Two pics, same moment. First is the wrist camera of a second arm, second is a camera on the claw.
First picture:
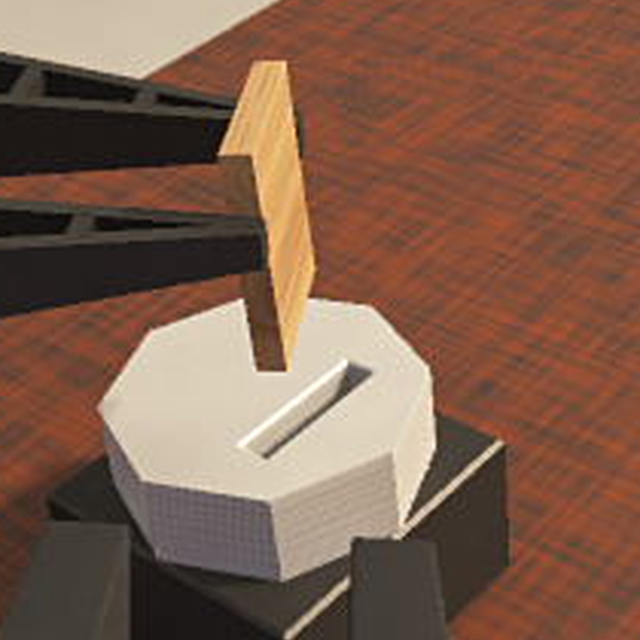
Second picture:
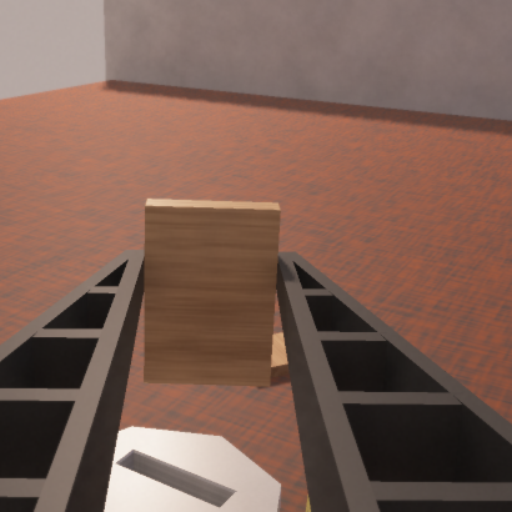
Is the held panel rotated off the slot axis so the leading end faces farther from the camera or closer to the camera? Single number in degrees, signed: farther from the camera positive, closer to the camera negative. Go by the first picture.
0.9
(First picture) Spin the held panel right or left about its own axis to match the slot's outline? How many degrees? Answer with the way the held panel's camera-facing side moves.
left, 32.4°
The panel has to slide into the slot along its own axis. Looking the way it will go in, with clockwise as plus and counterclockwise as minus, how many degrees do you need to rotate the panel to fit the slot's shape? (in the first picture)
+32.4°
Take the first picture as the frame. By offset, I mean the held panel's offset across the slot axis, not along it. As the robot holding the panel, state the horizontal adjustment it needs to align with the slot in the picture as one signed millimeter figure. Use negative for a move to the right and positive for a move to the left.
-1.7 mm
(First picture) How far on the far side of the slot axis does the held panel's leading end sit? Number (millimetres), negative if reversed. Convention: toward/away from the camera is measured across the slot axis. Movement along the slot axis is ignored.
-7.5
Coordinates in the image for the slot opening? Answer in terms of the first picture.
(308, 407)
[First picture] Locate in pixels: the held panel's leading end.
(286, 318)
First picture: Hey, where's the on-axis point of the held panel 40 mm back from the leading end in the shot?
(255, 121)
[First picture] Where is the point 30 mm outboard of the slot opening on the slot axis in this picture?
(291, 277)
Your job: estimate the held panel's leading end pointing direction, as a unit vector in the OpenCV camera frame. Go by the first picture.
[0.08, 0.80, 0.59]
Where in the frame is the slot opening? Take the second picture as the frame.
(174, 476)
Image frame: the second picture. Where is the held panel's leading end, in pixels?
(207, 379)
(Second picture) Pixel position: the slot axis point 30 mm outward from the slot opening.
(174, 366)
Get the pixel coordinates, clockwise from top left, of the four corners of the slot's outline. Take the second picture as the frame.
(117, 463), (133, 450), (234, 491), (219, 506)
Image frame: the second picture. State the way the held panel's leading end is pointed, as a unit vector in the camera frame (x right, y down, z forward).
[-0.03, 0.95, 0.31]
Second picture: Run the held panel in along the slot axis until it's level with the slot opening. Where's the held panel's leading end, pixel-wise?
(206, 476)
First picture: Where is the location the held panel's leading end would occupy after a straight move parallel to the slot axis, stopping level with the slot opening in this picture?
(302, 434)
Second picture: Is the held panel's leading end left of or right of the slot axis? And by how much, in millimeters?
right, 7.7 mm
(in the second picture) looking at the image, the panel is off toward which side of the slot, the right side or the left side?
the right side
